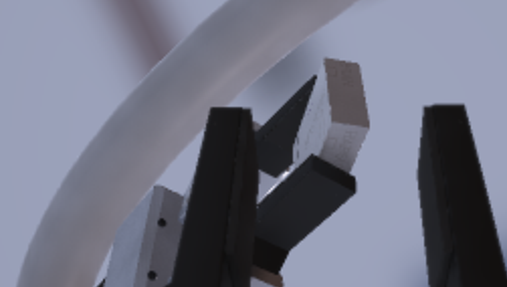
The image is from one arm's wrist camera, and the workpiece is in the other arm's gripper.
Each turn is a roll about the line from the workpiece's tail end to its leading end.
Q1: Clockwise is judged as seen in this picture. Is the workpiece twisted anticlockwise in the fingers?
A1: yes
